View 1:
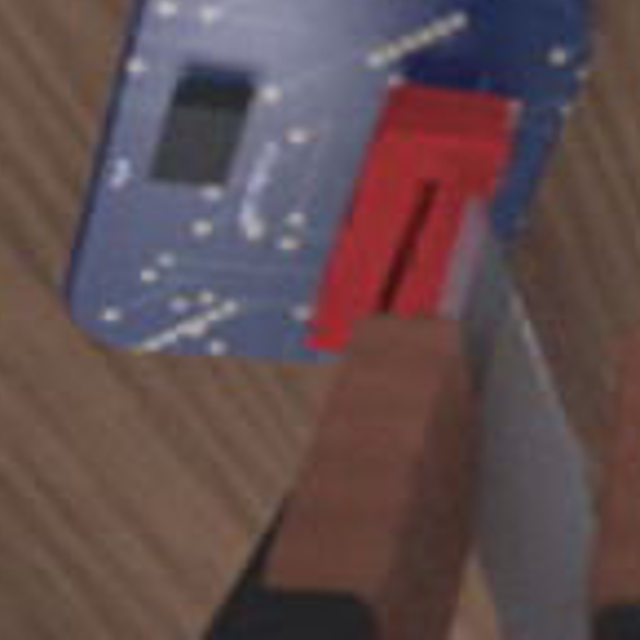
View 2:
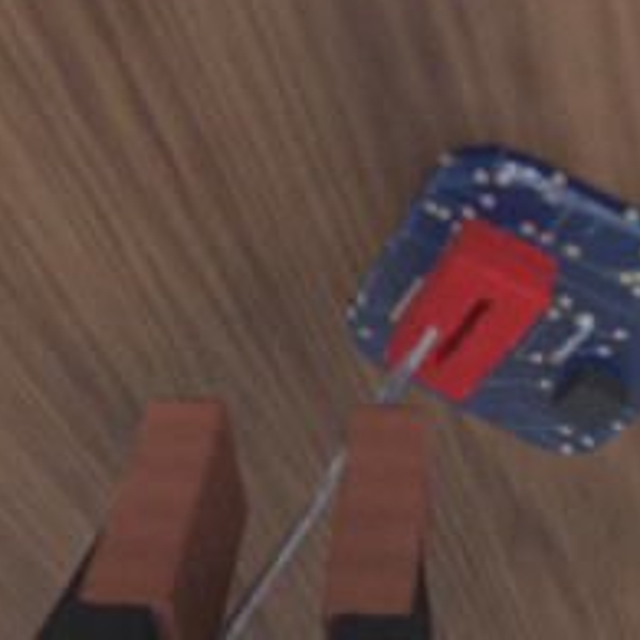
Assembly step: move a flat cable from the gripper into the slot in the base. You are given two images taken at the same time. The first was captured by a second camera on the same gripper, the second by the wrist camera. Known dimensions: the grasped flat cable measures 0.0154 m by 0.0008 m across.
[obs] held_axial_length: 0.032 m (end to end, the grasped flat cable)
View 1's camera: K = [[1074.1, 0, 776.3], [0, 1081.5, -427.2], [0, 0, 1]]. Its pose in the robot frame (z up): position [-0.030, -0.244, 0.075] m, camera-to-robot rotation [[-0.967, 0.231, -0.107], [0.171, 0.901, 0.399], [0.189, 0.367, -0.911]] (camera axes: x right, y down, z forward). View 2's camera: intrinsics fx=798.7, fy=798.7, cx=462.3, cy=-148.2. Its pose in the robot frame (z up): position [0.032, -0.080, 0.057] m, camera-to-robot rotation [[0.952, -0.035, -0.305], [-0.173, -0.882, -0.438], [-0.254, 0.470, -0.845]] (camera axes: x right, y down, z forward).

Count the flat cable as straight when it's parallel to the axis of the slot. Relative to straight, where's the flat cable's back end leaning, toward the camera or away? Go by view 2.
It's leaning away from the camera.

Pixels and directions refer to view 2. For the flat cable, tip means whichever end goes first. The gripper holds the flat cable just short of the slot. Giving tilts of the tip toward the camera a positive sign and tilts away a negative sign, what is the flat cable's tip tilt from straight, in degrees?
+9.2°

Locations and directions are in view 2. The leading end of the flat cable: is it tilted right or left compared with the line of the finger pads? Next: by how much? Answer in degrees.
Right, 32.5 degrees

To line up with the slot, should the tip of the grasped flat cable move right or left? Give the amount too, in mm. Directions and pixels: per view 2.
Right, 3.8 mm

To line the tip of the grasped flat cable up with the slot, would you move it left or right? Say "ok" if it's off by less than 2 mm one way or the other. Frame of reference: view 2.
Right

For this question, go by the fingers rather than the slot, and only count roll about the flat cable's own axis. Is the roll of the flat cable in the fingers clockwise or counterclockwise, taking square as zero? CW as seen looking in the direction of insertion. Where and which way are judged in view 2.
Clockwise

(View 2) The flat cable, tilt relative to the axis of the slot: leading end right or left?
Right
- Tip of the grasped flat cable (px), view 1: (450, 279)
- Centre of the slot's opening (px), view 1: (405, 254)
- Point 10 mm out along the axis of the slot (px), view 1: (388, 381)
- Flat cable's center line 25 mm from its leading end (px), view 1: (553, 592)
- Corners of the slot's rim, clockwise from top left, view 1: (423, 182), (441, 184), (388, 322), (371, 320)
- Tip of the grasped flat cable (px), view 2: (418, 347)
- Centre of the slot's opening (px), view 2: (458, 336)
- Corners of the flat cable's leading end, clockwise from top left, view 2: (431, 326), (438, 332), (405, 366), (400, 361)
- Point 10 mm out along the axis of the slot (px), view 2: (431, 437)
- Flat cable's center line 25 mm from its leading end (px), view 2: (240, 612)
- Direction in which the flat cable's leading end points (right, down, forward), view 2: [0.56, -0.48, 0.67]
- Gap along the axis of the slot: 2.5 mm
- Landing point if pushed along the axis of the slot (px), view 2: (425, 324)
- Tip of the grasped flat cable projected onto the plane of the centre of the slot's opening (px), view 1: (453, 250)
